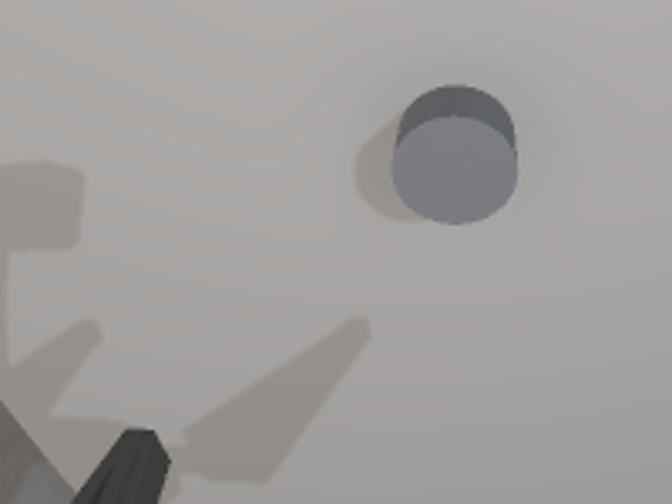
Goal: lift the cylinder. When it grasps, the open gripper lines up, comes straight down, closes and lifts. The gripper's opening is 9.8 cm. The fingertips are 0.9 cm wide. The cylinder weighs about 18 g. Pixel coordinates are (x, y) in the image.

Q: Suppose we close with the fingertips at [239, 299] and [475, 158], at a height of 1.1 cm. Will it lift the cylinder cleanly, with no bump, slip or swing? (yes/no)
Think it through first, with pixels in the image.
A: Way in: a finger hits the cylinder at [471, 160].
Answer: no
